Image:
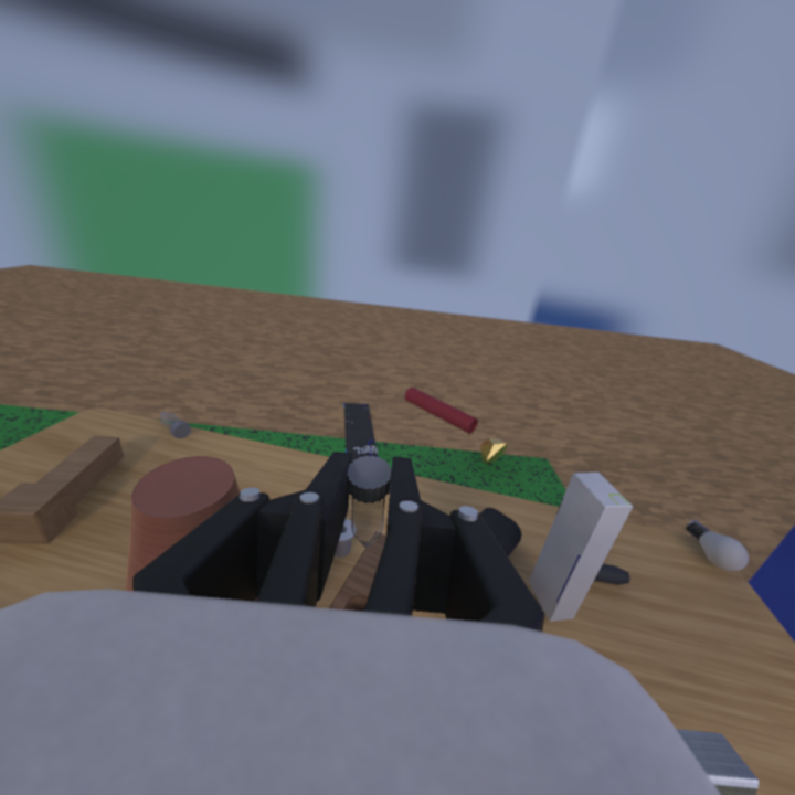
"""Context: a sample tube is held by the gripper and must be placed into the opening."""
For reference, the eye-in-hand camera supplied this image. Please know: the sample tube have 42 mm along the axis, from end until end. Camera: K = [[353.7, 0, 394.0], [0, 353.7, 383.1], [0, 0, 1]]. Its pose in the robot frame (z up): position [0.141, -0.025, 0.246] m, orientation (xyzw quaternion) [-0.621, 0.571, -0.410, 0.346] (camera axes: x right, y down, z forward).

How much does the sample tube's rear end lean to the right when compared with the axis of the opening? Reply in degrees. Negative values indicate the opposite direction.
-2.4
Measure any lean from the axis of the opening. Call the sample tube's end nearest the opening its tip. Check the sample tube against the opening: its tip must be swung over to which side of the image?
Left
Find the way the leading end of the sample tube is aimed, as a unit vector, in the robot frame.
[0.12, -0.04, -0.99]
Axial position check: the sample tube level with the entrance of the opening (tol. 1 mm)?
No
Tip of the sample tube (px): (366, 544)
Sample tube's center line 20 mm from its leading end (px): (367, 512)
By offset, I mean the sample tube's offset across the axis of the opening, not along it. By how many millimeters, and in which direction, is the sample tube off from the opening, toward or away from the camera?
3.3 mm away from the camera
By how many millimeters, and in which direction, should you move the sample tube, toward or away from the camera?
3.3 mm toward the camera
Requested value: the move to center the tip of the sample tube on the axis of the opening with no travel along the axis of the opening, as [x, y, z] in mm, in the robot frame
[-3.3, -0.4, 0.0]
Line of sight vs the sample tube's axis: 33.4°
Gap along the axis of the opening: 37.9 mm
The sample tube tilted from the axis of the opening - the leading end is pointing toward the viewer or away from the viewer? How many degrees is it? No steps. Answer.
Away, 6.8°
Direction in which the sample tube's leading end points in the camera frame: [-0.07, 0.85, 0.53]
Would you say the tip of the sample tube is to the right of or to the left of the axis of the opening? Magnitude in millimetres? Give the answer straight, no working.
Left, 0.4 mm
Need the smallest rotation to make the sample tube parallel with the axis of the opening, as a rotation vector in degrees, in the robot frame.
[3, 7, 0]
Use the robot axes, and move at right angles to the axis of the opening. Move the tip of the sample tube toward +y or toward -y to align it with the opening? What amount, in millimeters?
-y, 0.4 mm
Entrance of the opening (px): (360, 609)
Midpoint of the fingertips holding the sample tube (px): (370, 483)
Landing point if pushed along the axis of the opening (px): (360, 602)
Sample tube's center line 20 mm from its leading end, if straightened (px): (370, 508)
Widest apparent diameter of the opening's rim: 32 px
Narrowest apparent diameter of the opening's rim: 31 px
